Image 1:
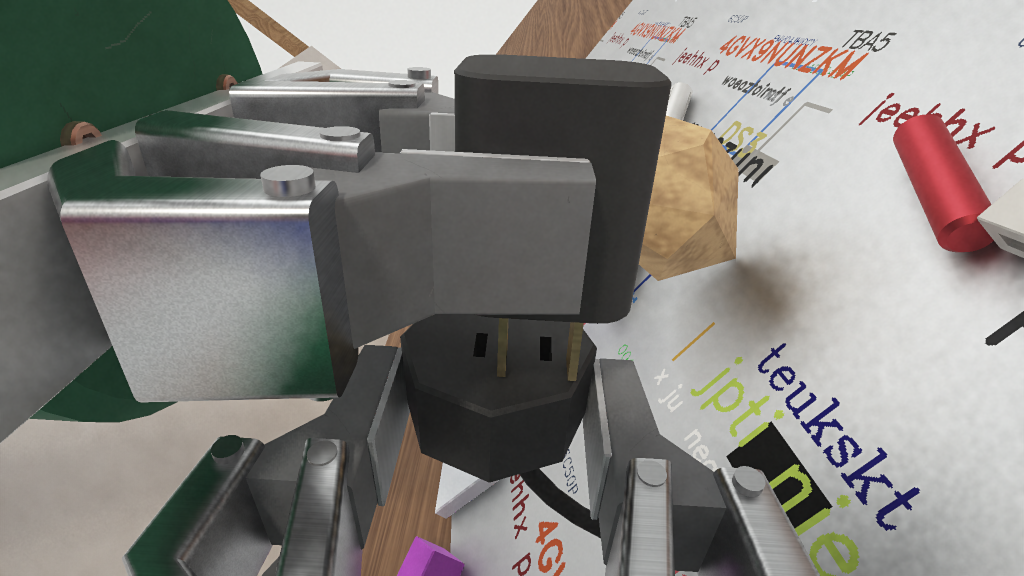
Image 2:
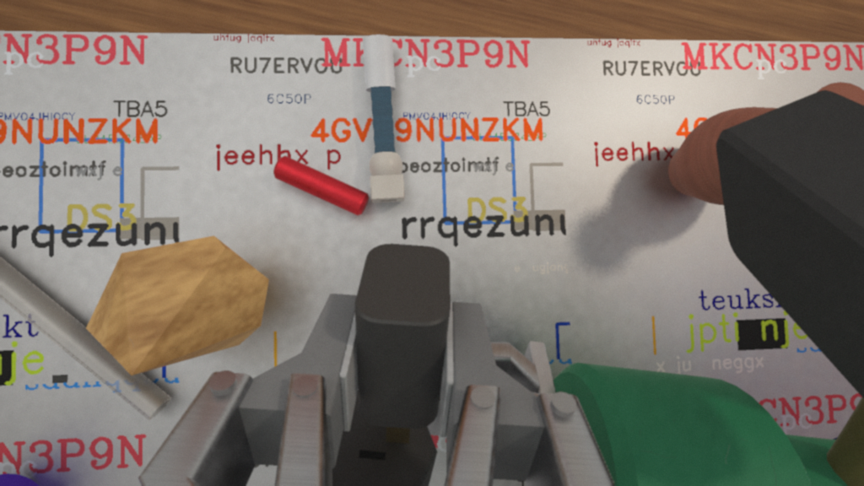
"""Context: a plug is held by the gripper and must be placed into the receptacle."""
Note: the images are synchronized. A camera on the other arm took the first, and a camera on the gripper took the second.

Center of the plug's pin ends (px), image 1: [536, 369]
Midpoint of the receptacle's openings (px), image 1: [513, 346]
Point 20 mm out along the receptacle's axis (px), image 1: [517, 258]
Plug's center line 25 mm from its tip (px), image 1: [546, 247]
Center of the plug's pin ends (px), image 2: [399, 420]
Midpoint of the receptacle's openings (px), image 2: [375, 433]
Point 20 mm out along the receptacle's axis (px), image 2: [380, 387]
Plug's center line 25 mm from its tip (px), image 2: [402, 361]
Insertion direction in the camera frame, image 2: [-0.14, 0.82, 0.56]
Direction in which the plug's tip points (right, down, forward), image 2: [-0.07, 0.83, 0.56]
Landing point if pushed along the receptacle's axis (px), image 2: [399, 421]
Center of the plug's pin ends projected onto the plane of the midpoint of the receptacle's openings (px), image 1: [536, 370]
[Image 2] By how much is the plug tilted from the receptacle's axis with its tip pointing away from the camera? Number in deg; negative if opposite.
0
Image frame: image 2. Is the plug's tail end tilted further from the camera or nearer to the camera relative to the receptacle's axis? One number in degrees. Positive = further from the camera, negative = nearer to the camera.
0
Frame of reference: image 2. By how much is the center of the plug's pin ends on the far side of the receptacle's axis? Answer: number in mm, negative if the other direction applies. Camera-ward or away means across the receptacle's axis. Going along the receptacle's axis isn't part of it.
4.7
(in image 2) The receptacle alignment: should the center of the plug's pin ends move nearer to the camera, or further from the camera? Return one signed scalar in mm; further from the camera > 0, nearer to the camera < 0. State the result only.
-4.7
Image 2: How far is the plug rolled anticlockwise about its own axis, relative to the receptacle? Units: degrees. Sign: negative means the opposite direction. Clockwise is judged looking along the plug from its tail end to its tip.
0
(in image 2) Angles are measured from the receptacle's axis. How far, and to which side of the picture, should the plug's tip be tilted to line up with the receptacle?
4° to the left
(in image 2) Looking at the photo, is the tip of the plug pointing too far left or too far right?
It's pointing too far right.
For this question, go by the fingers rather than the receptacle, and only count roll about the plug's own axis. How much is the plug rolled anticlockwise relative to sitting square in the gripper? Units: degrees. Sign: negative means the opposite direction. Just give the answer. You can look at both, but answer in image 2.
0
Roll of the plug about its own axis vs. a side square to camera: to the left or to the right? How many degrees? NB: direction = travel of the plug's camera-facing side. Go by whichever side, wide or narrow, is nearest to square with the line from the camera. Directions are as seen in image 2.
Left, 3°
